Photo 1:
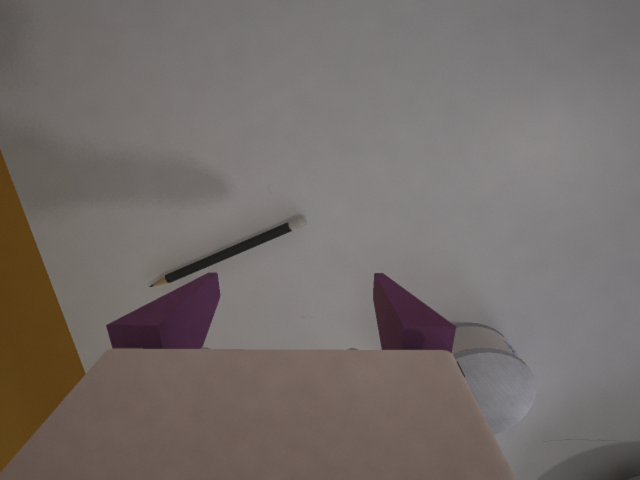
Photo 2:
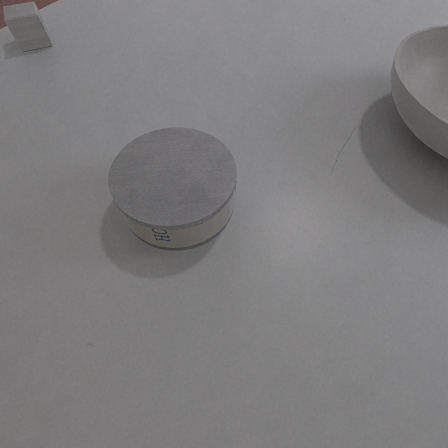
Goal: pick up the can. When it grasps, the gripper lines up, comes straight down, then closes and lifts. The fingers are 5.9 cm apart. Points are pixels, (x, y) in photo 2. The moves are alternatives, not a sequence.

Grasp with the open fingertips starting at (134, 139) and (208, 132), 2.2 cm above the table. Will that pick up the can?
No

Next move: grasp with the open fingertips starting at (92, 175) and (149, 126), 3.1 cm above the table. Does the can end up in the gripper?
No.
